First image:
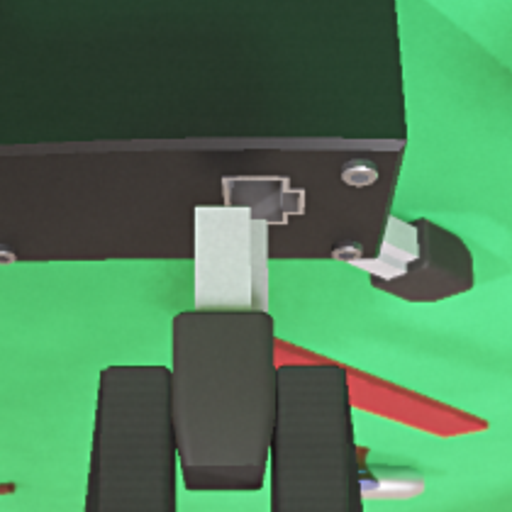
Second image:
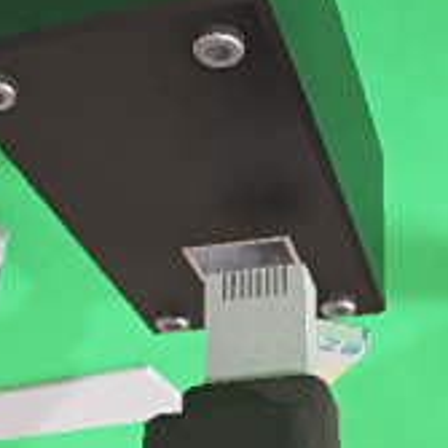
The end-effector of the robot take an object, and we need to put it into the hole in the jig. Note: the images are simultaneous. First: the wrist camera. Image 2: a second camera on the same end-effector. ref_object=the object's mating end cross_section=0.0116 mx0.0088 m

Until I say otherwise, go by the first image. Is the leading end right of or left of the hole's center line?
left

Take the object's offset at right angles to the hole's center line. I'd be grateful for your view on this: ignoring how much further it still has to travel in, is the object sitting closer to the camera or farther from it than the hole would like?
closer

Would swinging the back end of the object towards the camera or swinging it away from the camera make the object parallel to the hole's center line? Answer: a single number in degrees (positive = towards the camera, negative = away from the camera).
-2
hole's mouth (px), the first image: [256, 201]
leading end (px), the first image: [222, 227]
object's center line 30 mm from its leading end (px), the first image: [223, 454]
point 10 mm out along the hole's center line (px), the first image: [255, 269]
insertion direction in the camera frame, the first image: [0.02, -0.97, 0.24]
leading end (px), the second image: [261, 280]
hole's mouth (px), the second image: [243, 259]
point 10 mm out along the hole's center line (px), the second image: [239, 331]
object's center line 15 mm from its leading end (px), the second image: [261, 398]
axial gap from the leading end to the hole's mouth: 6 mm
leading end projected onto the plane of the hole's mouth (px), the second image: [262, 239]
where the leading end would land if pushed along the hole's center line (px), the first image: [223, 188]

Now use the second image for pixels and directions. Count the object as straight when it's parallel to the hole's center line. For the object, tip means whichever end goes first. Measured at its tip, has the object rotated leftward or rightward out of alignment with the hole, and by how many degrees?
Leftward, 3°
